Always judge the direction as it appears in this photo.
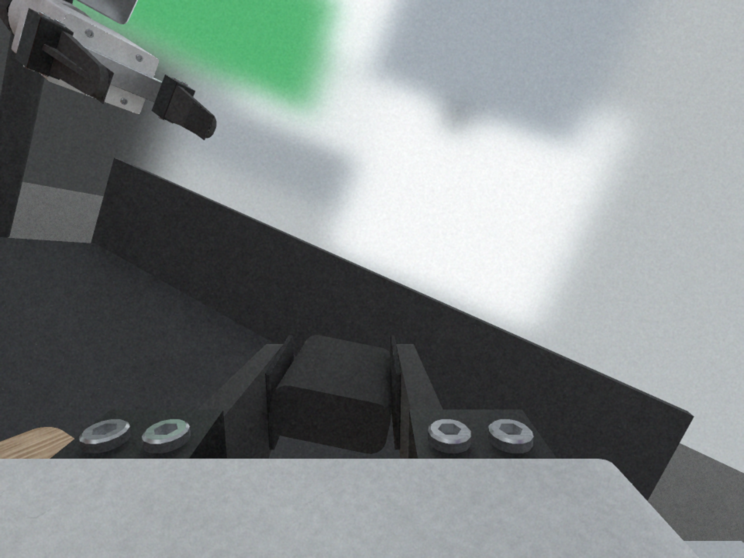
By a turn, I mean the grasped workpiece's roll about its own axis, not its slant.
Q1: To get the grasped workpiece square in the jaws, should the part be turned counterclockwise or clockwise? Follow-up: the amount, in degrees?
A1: 11° counterclockwise

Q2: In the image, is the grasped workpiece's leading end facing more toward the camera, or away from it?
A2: away

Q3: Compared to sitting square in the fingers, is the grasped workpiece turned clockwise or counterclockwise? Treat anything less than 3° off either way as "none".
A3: clockwise
